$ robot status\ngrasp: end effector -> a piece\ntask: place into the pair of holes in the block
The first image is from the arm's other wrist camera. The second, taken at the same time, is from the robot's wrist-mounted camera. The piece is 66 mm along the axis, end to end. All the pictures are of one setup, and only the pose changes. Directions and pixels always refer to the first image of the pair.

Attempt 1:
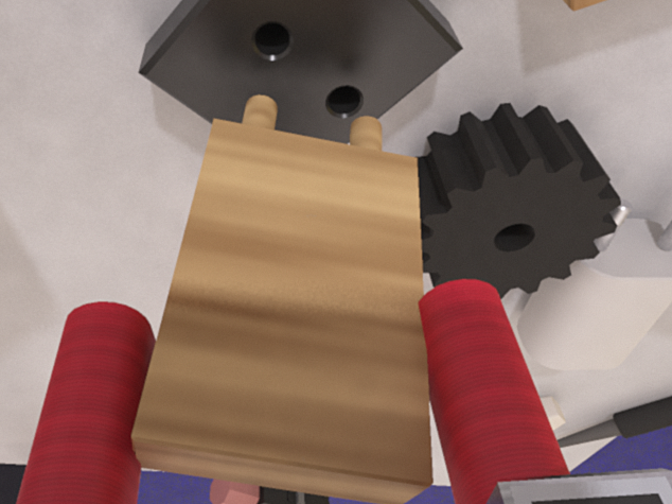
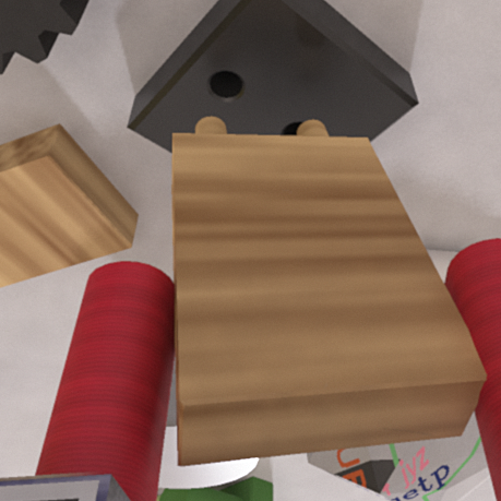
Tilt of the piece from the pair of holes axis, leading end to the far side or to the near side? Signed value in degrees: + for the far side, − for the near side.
-6

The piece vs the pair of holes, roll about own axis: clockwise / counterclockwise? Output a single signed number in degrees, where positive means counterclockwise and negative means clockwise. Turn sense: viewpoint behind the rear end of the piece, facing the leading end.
34

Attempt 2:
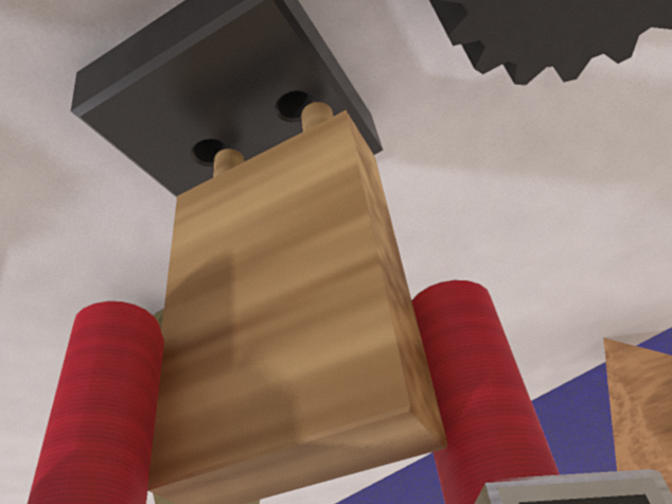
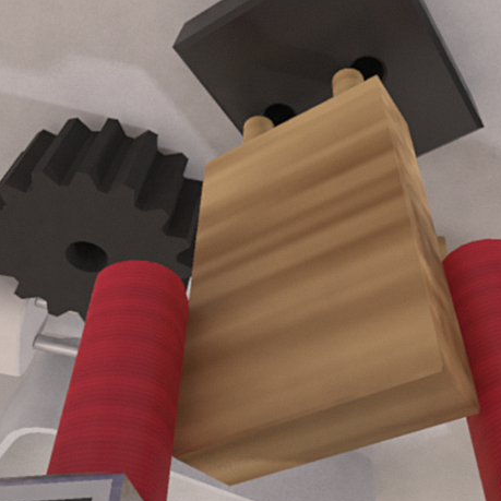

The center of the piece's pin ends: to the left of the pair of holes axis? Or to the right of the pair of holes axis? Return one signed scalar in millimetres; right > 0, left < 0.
4

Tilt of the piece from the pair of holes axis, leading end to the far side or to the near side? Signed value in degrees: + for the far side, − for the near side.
7

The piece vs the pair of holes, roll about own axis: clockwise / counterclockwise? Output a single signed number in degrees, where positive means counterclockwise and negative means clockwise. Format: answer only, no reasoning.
-1

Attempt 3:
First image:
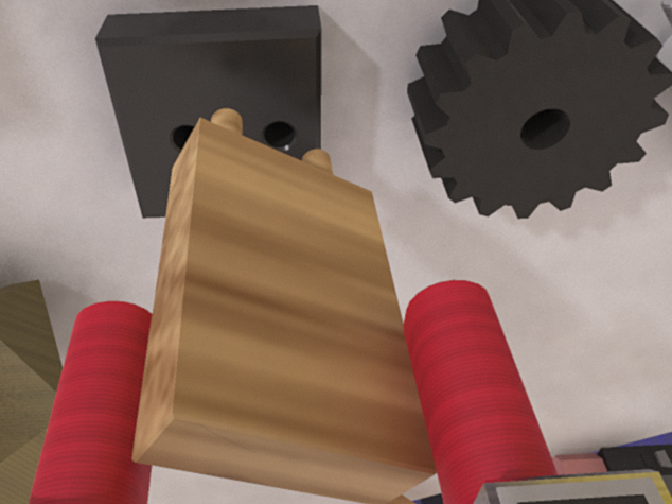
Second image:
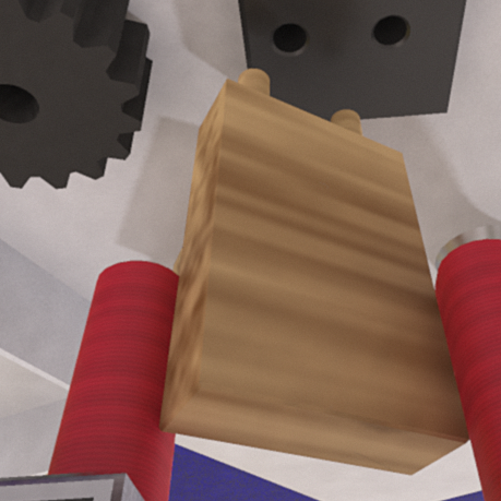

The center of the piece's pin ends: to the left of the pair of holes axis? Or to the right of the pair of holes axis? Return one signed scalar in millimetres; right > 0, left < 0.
8

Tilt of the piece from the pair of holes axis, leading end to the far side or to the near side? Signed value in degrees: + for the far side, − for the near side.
-2

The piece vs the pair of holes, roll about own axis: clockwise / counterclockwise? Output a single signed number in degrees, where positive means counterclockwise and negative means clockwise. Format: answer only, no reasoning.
-32

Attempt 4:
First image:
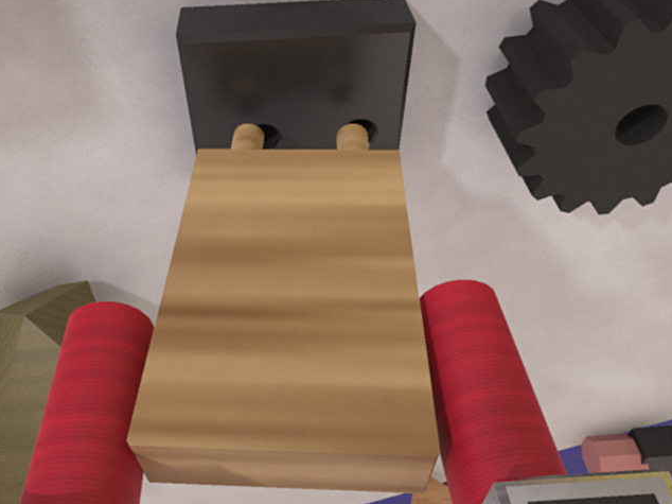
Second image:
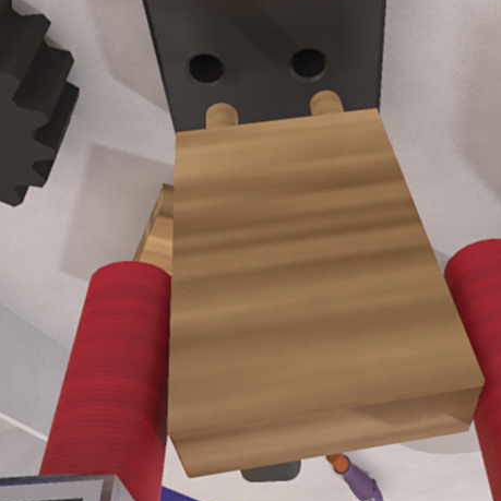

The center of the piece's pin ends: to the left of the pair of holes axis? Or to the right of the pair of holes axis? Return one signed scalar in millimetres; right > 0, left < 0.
-2

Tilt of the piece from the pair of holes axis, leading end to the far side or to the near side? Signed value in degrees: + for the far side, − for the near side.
-1

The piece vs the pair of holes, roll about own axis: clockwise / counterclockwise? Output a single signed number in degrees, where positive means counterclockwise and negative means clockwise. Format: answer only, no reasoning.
0

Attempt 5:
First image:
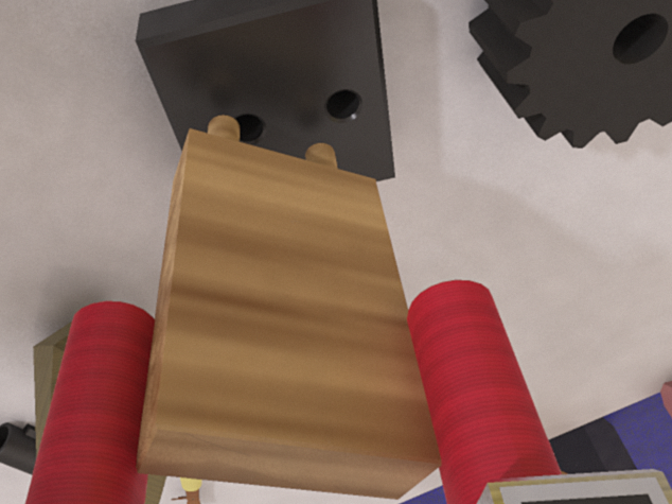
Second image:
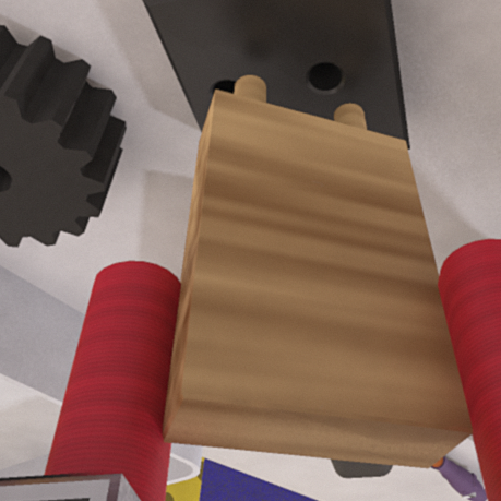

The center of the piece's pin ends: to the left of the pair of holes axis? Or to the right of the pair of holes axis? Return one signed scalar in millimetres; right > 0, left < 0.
-5

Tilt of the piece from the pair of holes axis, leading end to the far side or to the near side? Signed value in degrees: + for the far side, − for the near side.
0

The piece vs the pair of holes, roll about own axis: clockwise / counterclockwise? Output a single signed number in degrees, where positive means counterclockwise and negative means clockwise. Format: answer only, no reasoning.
-33
